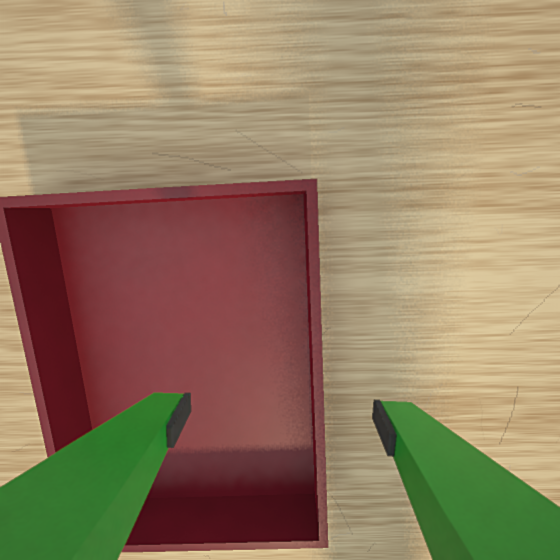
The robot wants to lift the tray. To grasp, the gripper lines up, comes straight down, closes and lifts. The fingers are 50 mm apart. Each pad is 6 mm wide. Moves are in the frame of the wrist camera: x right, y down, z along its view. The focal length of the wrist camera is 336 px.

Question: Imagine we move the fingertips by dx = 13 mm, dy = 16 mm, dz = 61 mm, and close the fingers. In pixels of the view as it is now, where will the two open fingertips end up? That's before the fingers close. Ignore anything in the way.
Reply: (255, 389) and (364, 393)

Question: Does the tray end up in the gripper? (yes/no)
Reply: yes
